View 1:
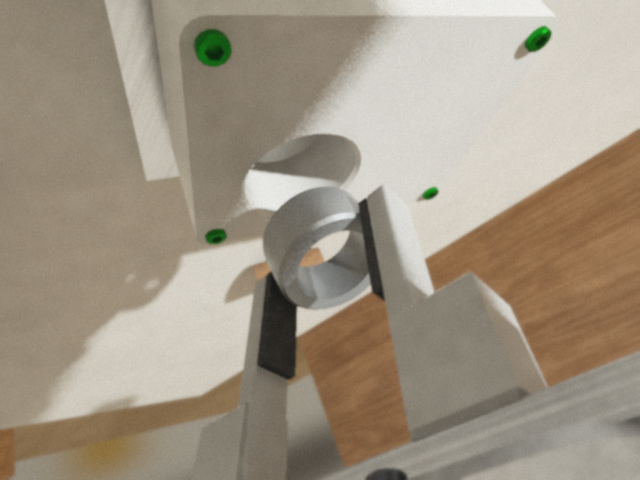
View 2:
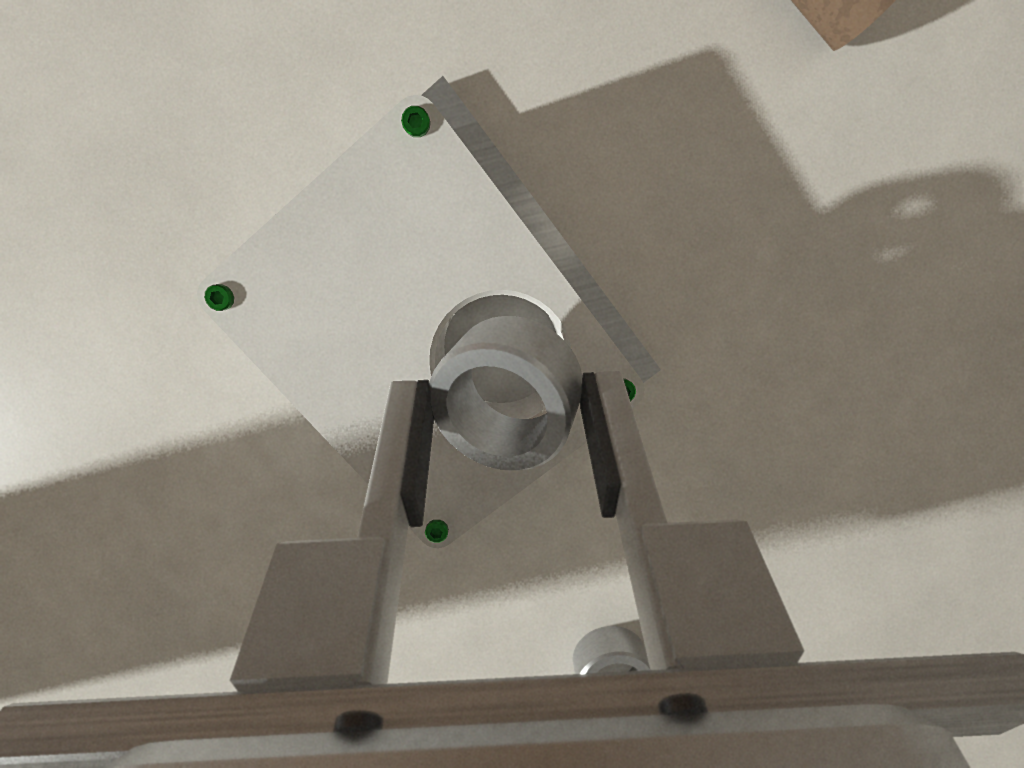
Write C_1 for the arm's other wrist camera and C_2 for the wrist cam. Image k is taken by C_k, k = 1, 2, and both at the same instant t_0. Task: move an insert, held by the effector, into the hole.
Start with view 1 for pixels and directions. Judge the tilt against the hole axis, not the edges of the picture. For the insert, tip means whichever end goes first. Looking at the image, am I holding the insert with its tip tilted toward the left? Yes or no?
Yes
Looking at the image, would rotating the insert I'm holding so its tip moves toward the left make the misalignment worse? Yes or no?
Yes
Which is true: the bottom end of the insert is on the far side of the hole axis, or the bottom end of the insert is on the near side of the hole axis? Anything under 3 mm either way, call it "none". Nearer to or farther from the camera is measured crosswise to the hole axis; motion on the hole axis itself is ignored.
none
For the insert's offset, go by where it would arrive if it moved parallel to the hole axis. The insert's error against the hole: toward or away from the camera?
Away
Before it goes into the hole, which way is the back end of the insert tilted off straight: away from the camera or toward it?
The back end is tilted 23.0° toward the camera.
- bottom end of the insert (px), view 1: (315, 235)
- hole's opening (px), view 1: (303, 180)
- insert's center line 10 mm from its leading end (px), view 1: (330, 256)
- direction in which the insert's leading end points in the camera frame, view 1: [-0.40, -0.55, 0.73]
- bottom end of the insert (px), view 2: (516, 379)
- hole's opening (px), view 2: (501, 362)
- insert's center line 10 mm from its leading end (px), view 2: (502, 402)
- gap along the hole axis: 17.1 mm
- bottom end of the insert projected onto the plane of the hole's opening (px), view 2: (514, 363)
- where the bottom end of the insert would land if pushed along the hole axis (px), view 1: (294, 186)
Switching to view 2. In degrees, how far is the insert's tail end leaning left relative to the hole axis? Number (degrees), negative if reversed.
17.7
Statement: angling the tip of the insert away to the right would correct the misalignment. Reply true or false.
false
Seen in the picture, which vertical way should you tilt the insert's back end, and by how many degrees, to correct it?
Up, 16.0°
